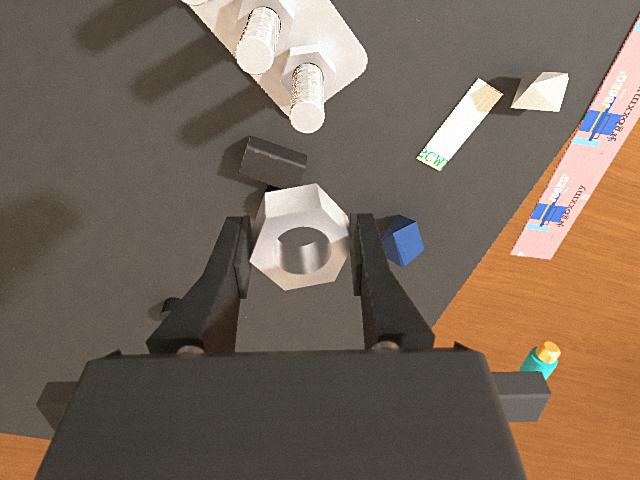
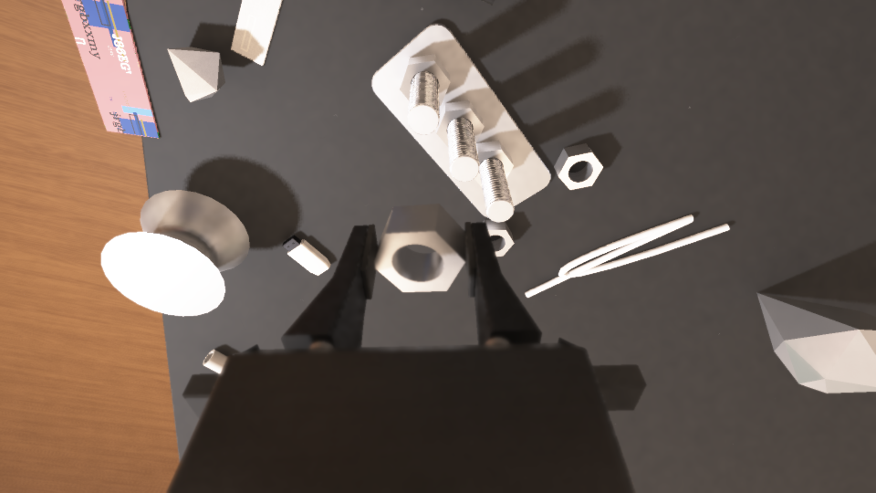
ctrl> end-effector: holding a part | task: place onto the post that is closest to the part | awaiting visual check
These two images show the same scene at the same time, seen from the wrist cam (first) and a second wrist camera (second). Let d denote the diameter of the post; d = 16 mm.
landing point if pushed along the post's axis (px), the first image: (303, 108)
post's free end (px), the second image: (423, 120)
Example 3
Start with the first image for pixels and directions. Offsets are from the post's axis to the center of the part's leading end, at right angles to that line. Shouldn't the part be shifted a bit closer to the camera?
No
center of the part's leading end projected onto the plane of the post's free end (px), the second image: (426, 129)
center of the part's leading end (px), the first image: (298, 224)
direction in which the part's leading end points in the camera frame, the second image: [0.09, -0.67, 0.74]
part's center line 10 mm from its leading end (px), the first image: (301, 243)
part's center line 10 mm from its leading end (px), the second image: (419, 255)
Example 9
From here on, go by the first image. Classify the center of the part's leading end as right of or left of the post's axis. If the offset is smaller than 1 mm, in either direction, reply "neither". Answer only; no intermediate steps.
left
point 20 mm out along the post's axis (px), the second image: (422, 138)
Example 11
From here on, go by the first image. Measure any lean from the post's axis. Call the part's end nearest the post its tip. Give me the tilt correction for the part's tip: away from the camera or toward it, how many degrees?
Toward the camera, 4°
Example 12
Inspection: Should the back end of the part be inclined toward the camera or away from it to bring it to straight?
The back end should be inclined 4° away from the camera.
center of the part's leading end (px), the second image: (423, 235)
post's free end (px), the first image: (306, 117)
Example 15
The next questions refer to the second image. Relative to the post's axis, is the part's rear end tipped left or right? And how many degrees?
6° left
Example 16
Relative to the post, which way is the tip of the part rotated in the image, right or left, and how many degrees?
Right, 6 degrees
